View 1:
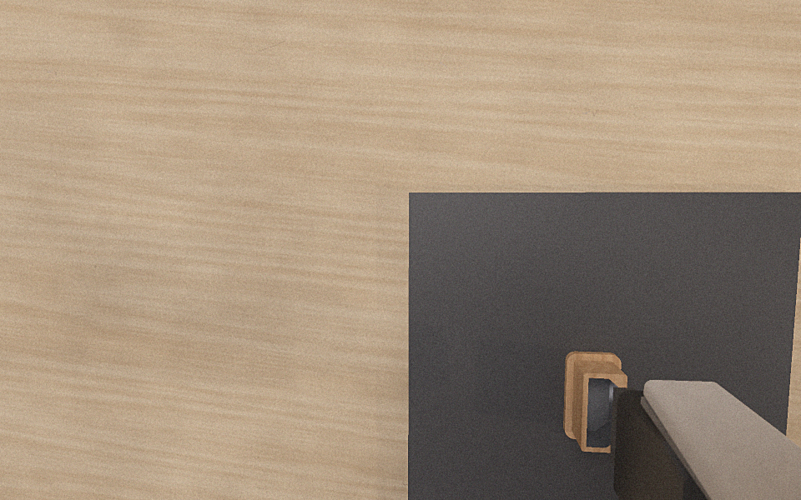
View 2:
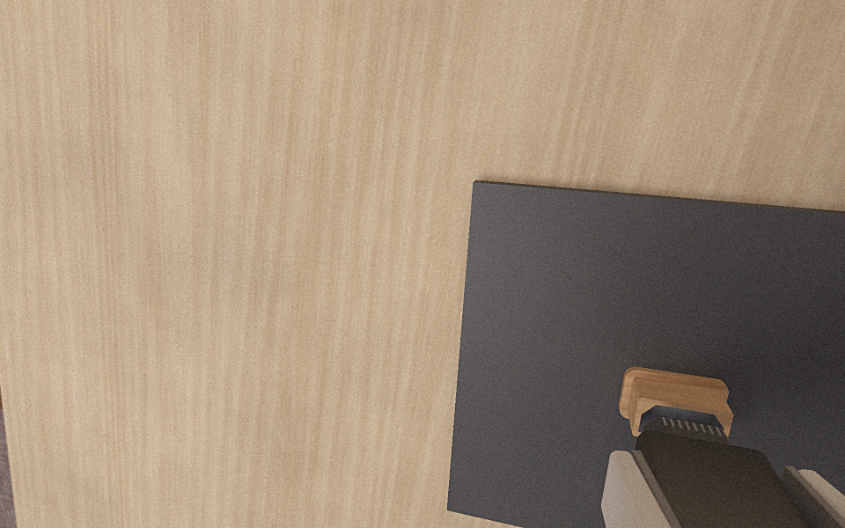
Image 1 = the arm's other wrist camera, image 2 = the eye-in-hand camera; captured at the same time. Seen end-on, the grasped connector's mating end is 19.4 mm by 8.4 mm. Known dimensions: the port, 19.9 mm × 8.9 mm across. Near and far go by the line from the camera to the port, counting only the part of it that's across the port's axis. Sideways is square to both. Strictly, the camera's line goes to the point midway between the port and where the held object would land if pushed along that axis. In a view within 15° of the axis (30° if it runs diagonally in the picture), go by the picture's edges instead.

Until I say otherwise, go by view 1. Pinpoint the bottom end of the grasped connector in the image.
[628, 424]

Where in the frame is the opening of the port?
[603, 413]

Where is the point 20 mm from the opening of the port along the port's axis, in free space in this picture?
[628, 448]

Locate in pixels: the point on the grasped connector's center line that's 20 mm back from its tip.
[659, 464]

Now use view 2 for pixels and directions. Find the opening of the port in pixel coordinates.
[681, 424]

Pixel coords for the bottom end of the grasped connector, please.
[685, 436]

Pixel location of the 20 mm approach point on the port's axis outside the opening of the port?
[700, 474]

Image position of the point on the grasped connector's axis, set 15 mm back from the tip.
[701, 476]

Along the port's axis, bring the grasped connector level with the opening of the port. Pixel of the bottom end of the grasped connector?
[676, 413]

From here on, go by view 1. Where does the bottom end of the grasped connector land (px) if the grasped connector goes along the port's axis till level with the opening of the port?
[615, 407]

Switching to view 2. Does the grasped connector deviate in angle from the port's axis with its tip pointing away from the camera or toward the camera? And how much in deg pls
0°

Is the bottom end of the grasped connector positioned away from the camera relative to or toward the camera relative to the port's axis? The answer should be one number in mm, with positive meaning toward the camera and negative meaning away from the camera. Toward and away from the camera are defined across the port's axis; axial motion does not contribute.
3.5

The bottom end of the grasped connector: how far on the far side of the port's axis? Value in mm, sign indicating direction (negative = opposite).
-3.5

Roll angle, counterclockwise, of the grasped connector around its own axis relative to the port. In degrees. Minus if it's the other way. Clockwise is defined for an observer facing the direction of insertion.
0

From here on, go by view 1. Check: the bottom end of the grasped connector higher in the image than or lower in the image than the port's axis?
higher
